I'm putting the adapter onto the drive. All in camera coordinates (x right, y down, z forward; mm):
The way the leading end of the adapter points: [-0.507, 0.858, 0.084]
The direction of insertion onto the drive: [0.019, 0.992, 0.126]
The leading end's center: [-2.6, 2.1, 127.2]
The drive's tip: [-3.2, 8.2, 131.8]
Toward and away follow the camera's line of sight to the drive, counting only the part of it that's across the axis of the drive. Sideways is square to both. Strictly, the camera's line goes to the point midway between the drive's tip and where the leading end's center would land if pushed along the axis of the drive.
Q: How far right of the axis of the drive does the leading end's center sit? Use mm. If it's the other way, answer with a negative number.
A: 0.6
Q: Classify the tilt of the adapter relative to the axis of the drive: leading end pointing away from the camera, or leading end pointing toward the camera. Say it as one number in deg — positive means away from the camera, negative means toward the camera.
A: -0.8
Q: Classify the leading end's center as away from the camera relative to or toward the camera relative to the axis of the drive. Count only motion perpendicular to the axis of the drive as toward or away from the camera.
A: Toward
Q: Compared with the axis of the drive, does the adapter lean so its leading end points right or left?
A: Left
